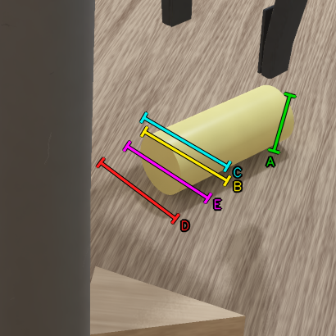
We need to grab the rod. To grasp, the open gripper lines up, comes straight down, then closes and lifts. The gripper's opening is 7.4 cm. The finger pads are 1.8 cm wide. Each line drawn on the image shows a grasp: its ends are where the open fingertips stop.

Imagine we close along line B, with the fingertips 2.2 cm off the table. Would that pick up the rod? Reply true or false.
true
